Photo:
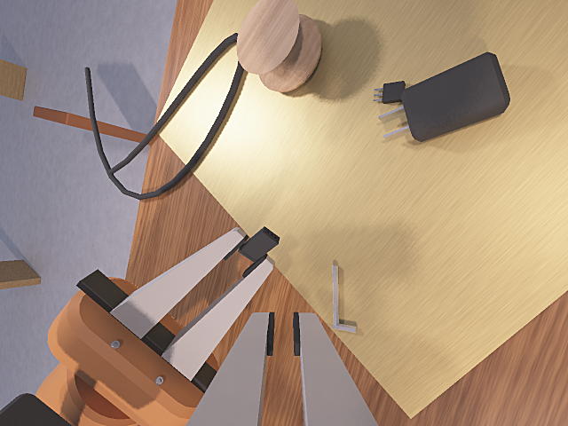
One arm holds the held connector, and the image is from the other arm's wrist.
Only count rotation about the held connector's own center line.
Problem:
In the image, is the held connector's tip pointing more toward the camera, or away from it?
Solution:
toward

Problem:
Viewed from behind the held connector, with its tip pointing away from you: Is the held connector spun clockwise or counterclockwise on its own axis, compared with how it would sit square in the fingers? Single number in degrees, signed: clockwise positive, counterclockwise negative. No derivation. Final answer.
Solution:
13

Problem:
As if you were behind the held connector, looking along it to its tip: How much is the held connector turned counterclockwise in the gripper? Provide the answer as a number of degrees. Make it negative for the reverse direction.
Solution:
-13
